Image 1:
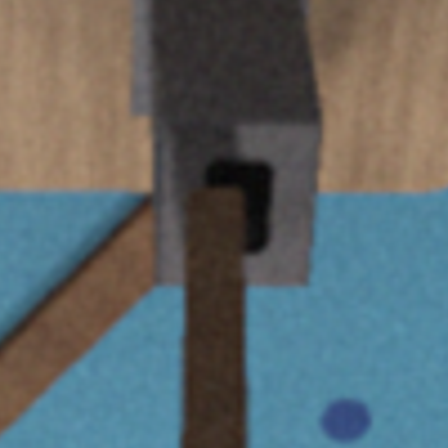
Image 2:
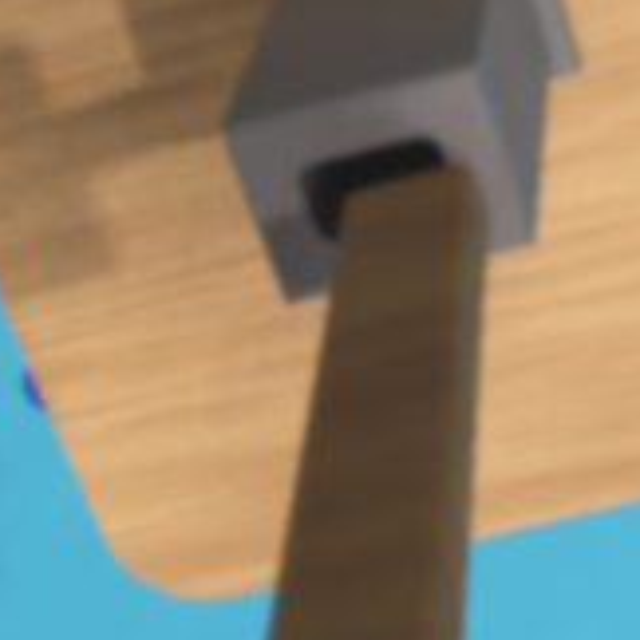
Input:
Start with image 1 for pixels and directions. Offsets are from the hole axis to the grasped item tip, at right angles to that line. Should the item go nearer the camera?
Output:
Yes

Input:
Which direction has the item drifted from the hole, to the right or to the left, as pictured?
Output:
It has drifted to the left.

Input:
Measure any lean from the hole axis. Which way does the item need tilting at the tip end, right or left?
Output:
Left
